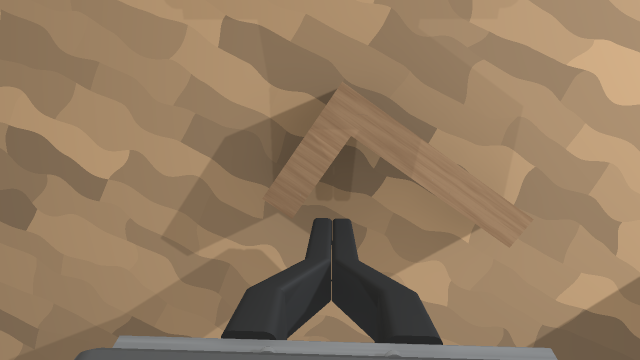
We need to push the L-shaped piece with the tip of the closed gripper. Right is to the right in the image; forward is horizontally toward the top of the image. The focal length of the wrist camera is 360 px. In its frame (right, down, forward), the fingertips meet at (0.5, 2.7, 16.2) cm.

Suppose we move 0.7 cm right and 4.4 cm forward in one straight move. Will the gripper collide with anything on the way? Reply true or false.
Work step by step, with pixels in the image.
Path of the gripper's tip: (332, 240) to (348, 142)
Height above the table: 2.0 cm to 2.0 cm
After 1.9 cm, a finger hits the L-shaped piece at (320, 176).
Answer: true
